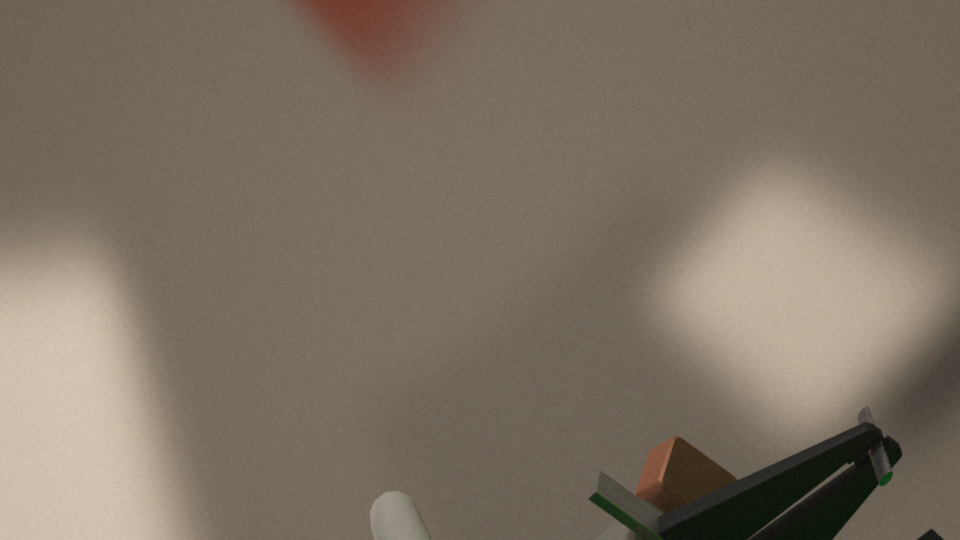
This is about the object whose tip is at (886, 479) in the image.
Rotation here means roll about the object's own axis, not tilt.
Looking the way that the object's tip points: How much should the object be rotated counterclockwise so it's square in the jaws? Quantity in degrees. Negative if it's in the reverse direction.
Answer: +15
